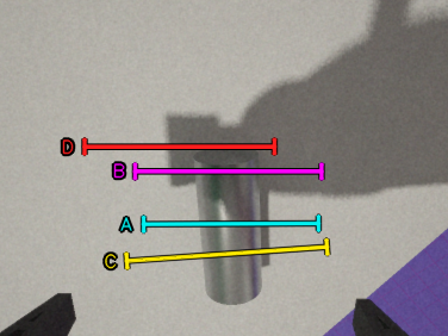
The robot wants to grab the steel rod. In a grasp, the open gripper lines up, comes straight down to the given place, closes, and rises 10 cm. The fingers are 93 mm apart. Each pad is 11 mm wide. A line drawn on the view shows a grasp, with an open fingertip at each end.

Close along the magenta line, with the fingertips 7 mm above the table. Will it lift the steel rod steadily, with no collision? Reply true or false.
true
